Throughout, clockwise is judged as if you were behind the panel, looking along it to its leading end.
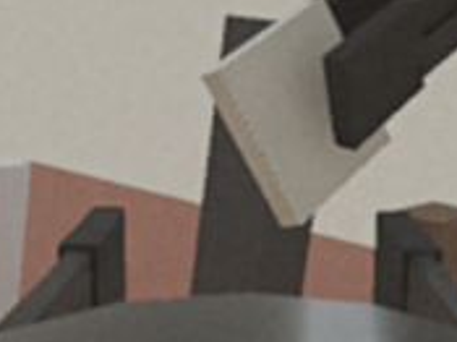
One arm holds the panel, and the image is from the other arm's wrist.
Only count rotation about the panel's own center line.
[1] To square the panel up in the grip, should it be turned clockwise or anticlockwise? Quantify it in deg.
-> Anticlockwise, 23°

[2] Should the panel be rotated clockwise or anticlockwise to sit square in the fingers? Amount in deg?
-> Anticlockwise, 23°
